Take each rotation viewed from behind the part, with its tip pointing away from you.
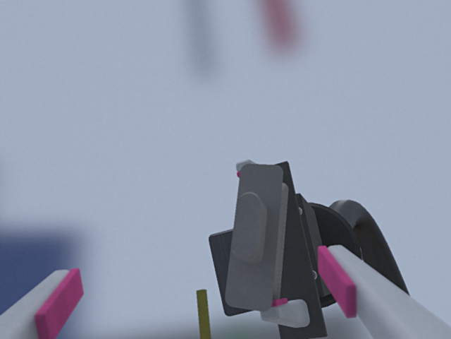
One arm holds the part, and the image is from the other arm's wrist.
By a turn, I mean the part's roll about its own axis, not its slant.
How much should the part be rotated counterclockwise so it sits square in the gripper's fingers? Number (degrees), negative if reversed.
-16
